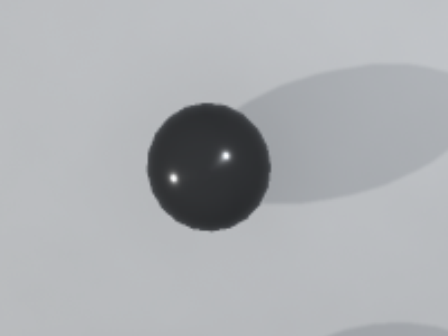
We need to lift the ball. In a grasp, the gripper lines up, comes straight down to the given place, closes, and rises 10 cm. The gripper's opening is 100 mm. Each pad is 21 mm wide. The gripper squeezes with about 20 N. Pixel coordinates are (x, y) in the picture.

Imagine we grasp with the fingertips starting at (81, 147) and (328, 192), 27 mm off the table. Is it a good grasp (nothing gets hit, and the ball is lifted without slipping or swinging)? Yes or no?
Yes
